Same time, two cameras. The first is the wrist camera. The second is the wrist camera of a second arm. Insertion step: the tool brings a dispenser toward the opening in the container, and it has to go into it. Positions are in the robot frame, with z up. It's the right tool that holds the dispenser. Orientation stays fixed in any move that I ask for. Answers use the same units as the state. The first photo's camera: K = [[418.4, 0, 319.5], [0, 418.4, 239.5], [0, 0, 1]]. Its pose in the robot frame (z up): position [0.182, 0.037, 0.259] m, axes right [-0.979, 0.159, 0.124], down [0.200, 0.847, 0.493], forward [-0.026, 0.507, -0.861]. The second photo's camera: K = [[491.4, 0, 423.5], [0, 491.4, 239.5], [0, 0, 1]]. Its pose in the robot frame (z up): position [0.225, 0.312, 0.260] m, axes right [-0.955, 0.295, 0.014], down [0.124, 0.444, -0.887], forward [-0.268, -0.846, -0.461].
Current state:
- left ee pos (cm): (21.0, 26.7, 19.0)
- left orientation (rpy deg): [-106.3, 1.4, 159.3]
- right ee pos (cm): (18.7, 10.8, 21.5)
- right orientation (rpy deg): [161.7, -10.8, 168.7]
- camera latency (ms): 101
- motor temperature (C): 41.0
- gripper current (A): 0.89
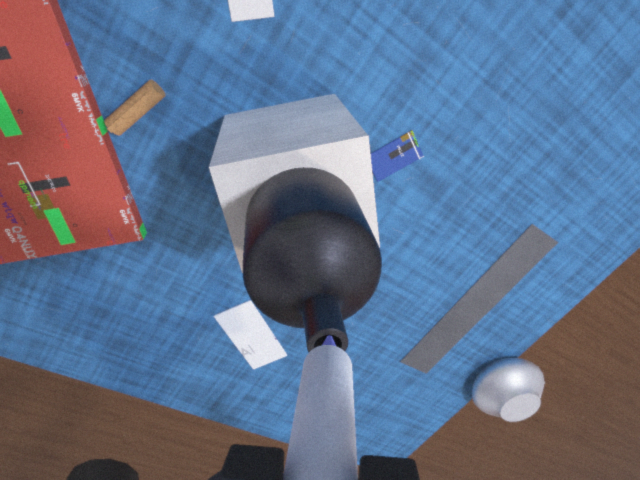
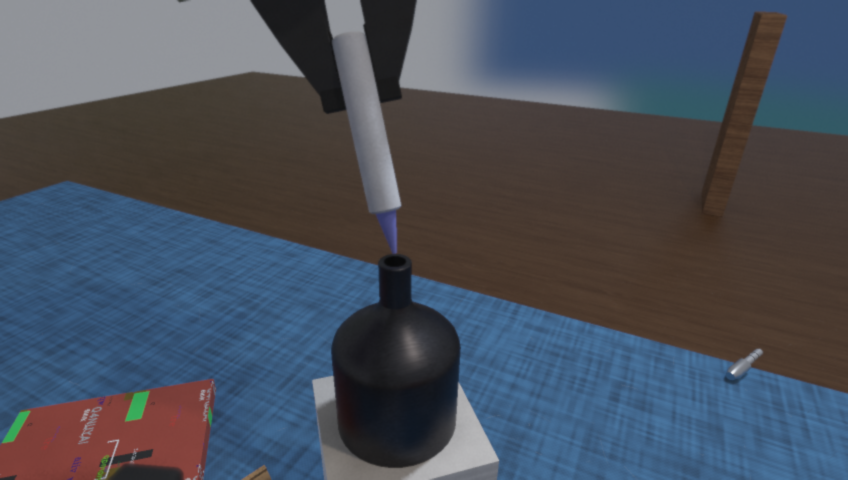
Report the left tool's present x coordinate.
21.0 cm
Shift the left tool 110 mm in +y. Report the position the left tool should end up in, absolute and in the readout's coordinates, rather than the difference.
(21.0, 37.7, 19.0)
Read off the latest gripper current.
0.89 A
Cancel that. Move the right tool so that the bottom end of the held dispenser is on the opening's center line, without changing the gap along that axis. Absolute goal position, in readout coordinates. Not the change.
(18.8, 11.2, 21.5)
